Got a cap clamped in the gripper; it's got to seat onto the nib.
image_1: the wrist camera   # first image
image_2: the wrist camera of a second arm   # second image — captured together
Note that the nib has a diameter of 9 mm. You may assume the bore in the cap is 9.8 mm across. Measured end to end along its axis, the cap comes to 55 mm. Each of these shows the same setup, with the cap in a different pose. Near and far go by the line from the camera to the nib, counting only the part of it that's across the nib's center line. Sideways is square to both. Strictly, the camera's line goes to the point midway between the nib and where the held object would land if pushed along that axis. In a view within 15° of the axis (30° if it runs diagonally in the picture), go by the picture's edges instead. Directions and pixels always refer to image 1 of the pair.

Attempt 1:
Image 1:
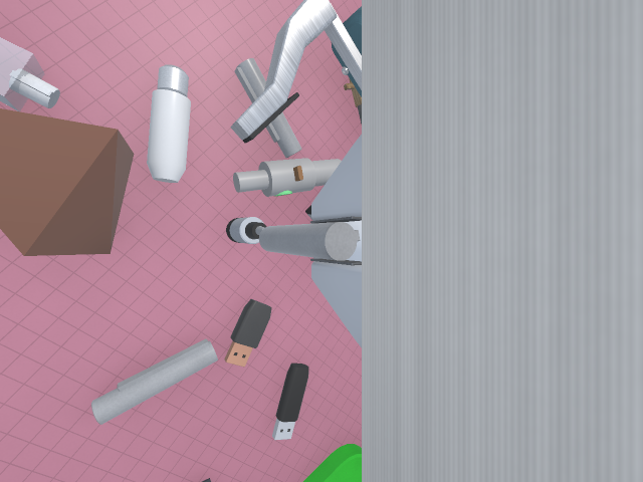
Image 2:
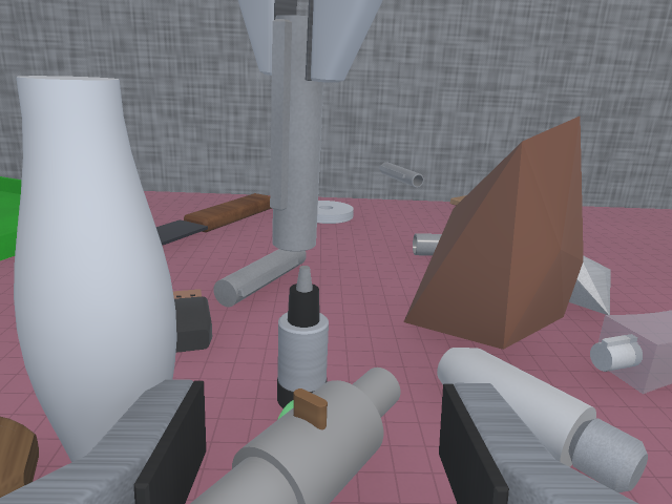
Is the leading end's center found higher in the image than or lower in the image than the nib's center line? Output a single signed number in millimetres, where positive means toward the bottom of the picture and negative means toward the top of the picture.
+4
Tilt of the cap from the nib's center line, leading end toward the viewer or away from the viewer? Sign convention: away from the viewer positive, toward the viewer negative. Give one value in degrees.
0
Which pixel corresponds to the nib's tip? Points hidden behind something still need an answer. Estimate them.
[264, 230]
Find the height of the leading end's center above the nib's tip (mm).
6

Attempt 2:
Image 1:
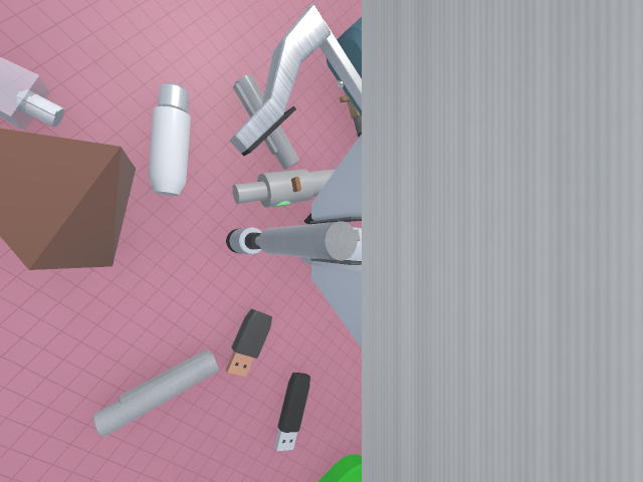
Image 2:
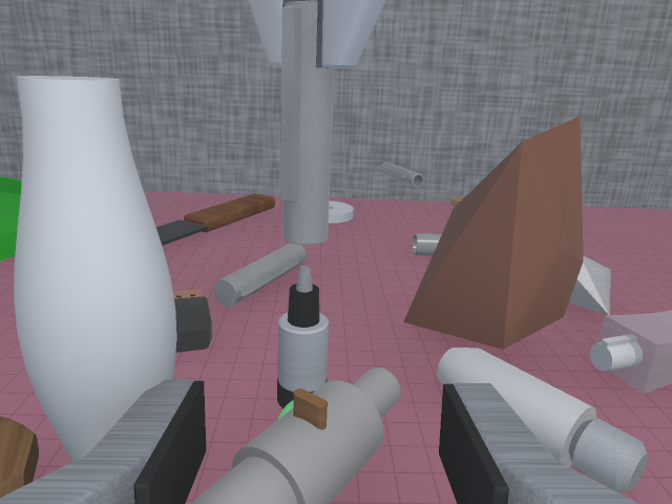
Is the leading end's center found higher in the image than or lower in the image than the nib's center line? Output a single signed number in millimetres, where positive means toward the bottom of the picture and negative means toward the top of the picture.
0
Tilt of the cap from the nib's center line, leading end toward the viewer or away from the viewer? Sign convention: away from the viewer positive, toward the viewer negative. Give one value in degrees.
0
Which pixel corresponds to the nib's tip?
[263, 240]
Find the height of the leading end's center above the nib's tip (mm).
8

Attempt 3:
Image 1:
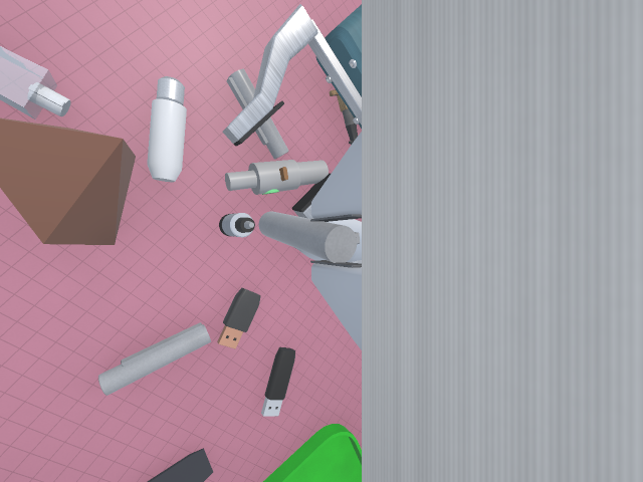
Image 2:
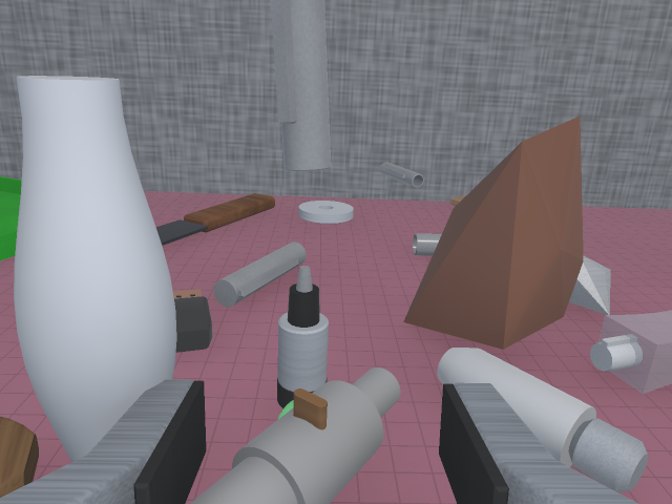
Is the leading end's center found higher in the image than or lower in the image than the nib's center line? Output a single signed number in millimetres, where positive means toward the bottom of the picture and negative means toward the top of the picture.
0
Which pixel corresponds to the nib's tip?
[251, 224]
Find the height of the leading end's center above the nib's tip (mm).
27

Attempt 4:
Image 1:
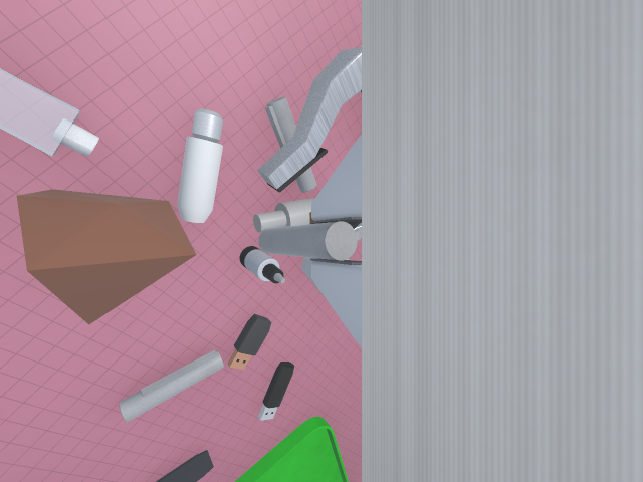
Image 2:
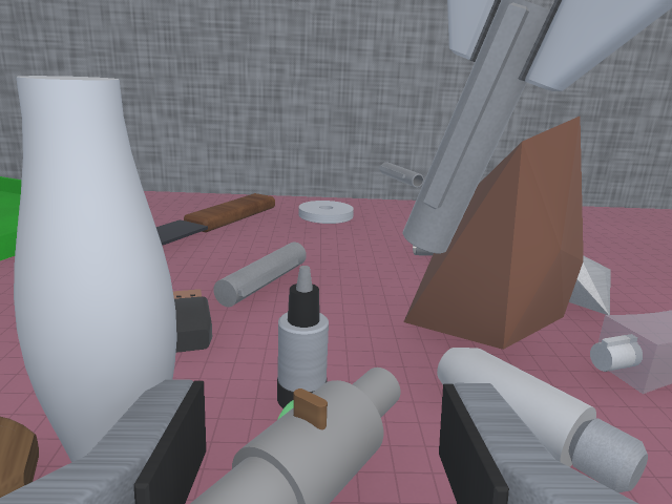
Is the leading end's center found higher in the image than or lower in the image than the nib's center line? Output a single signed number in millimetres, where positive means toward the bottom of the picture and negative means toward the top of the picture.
-13
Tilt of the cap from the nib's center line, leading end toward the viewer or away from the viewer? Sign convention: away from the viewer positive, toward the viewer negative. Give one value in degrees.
+14
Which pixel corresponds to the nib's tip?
[283, 281]
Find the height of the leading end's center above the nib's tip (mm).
11

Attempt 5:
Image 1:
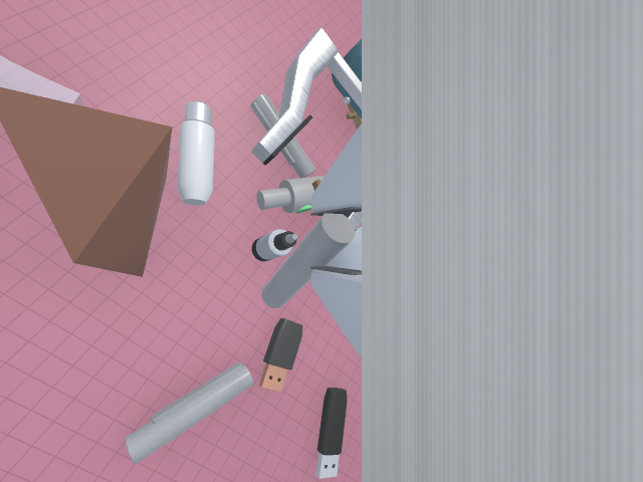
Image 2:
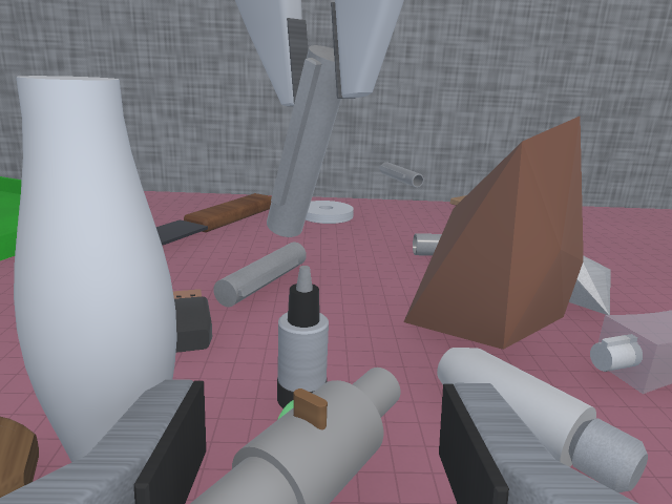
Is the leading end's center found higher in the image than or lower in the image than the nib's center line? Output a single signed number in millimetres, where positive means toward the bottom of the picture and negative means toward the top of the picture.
+24
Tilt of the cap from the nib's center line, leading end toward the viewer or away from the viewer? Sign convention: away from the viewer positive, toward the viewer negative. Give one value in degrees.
-5
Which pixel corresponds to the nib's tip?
[295, 236]
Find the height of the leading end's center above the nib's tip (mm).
2
